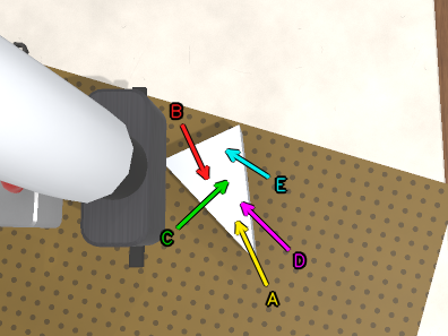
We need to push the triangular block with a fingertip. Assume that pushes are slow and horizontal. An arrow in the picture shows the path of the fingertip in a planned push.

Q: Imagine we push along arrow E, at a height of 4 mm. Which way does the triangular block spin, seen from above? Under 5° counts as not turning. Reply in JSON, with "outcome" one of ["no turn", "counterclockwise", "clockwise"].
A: {"outcome": "counterclockwise"}
